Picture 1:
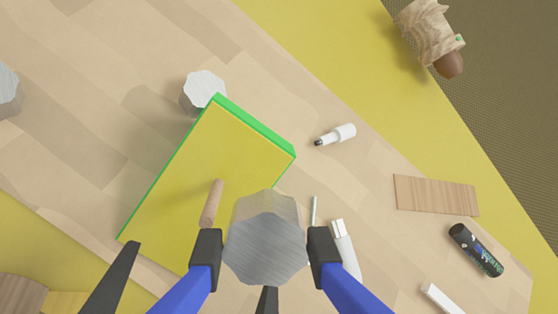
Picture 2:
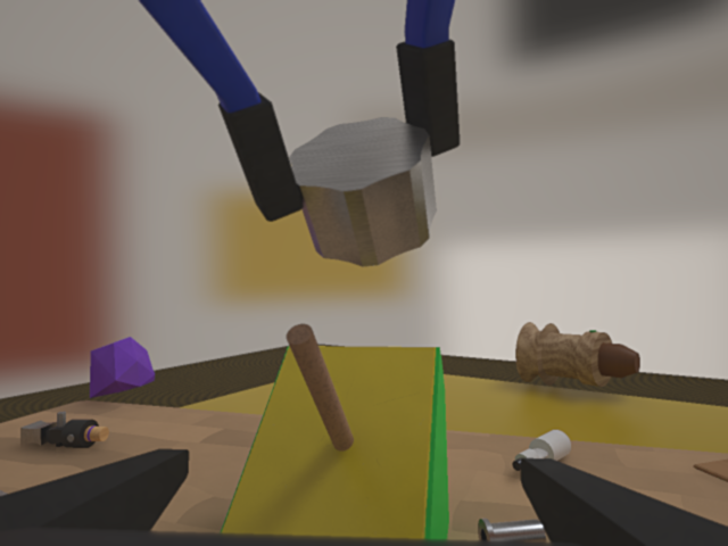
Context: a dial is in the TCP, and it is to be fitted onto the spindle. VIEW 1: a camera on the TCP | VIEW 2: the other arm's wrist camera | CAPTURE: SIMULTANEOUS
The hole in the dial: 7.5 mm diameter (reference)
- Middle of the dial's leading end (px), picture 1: [265, 223]
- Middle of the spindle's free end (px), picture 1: [205, 223]
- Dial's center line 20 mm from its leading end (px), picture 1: [265, 248]
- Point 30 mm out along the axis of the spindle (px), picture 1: [194, 257]
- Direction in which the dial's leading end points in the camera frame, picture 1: [-0.02, -0.33, 0.94]
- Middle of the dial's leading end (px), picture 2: [373, 224]
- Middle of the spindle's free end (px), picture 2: [299, 333]
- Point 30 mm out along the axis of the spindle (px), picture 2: [262, 243]
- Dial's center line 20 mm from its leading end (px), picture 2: [358, 157]
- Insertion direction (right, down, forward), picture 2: [0.18, 0.75, 0.64]
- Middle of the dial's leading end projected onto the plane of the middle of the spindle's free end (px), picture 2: [382, 271]
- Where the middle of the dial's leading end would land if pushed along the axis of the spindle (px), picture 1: [265, 207]
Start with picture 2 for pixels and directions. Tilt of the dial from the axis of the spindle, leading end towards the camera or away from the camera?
Away
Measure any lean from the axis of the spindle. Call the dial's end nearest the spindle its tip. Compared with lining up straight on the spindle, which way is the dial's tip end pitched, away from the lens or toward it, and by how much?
Away from the lens, 2°
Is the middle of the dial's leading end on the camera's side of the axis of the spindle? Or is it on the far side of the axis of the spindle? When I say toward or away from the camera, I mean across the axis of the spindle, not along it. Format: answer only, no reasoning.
Far side
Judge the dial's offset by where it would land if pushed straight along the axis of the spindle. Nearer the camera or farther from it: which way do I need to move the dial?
Nearer the camera.
